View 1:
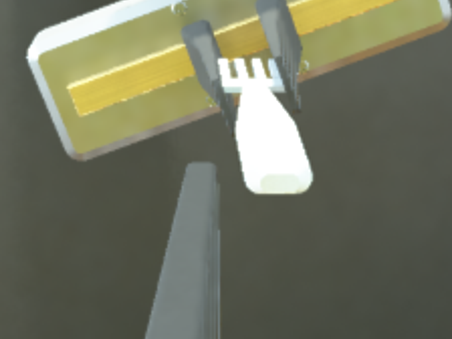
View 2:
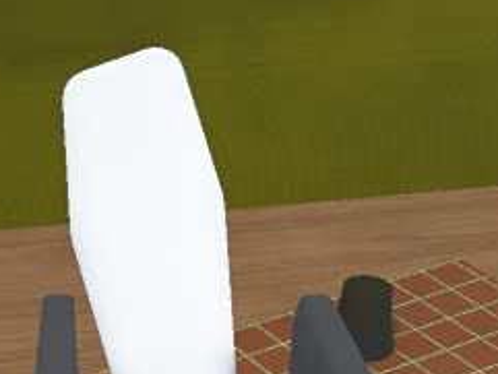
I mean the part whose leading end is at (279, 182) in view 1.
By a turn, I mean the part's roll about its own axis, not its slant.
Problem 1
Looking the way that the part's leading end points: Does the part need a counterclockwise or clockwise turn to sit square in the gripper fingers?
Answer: Clockwise

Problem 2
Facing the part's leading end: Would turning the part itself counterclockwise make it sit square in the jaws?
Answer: Yes

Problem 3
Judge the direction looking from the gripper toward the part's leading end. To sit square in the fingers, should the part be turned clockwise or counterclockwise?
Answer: Clockwise

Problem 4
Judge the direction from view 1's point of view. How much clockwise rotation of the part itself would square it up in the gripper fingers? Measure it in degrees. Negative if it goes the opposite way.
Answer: -20

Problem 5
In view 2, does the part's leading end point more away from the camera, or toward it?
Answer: Away
